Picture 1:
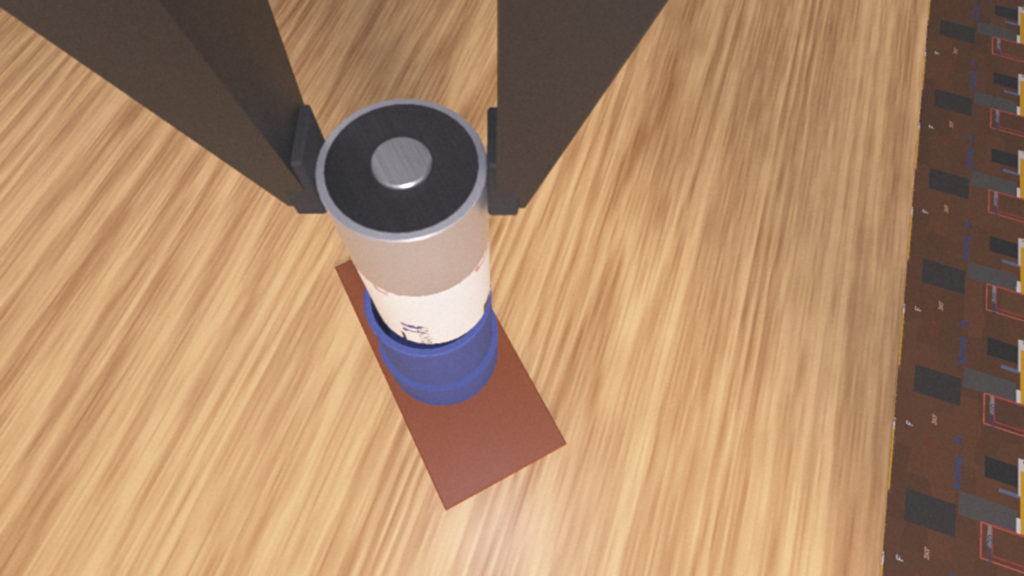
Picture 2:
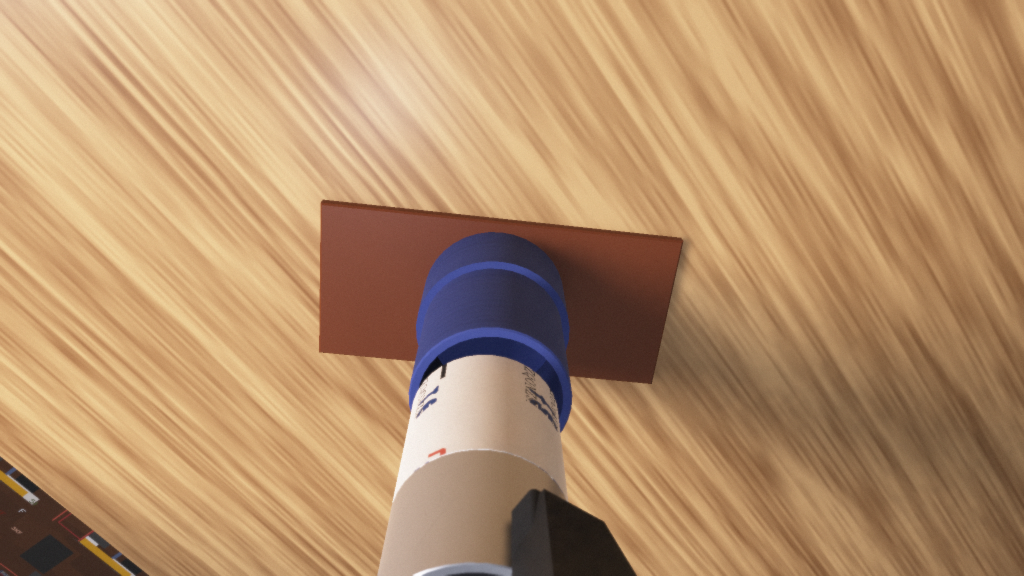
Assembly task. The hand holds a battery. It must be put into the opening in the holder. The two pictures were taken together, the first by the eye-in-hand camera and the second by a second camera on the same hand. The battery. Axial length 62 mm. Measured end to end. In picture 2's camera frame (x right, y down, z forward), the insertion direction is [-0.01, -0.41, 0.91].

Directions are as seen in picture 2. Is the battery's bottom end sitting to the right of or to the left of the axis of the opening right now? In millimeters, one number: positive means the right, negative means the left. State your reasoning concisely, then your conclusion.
Leading end at (484, 418), opening at (490, 401)
Gap along the axis ≈ 4.5 mm
Pushed straight in, it lands at (485, 407)
Its miss has a component of 4.8 px to the left
Scale that way ≈ 4.34 px/mm
Offset = 4.8 / 4.34 = 1.1 mm
Final answer: -1.1
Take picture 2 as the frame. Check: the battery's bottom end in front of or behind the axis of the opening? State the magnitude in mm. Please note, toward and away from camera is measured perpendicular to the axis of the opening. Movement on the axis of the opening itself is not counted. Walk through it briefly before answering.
Picture 2: leading end at (484, 418), opening at (490, 401)
Picture 1: leading end at (433, 289), opening at (427, 294)
Let g be the gap along the axis, d the offset away from picture 2's camera, and s the offset to the right in picture 2
s ≈ -1.1 mm
In picture 2 it looks 3.8 mm out along the axis: 0.54 g + 0.84 d + 0.01 s = 3.8
In picture 1 it looks 1.9 mm across the axis (right is positive): 0.97 d - 0.25 s = 1.9
Solving: g = 4.5 mm, d = 1.7 mm
Final answer: 1.7 mm behind
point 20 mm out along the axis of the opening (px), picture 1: (419, 265)
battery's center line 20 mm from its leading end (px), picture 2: (482, 474)
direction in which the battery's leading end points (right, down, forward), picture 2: [-0.01, -0.41, 0.91]
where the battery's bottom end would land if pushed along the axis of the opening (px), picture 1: (434, 295)
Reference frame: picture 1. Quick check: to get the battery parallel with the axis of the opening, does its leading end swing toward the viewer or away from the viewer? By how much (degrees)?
0°
